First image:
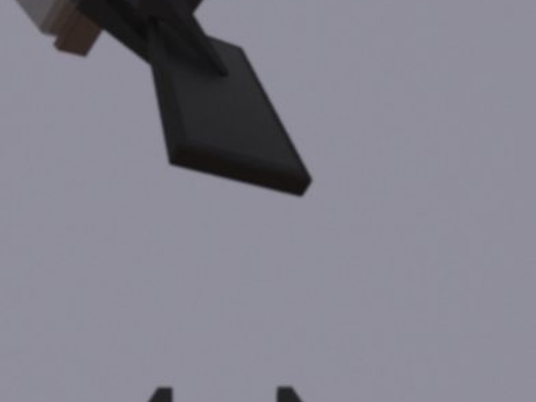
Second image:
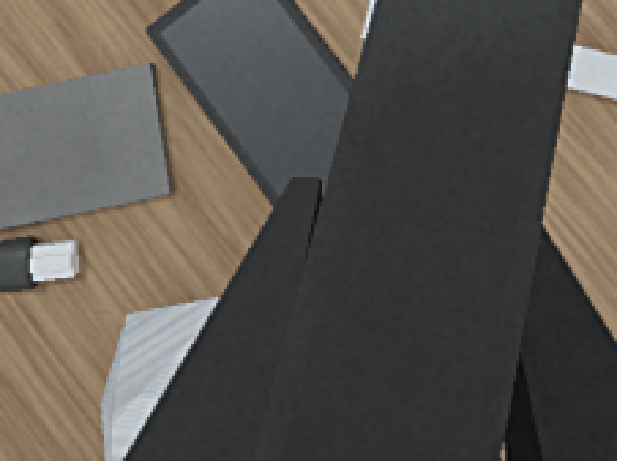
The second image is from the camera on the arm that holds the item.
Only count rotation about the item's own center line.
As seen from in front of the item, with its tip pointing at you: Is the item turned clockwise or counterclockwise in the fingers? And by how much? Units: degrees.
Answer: 15° counterclockwise
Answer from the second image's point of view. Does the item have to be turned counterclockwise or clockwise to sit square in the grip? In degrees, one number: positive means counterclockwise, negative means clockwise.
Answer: 15
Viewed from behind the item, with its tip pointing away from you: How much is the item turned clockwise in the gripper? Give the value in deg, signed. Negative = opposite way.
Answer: 15
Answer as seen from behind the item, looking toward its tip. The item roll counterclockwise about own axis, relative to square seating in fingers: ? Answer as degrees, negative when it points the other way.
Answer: -15
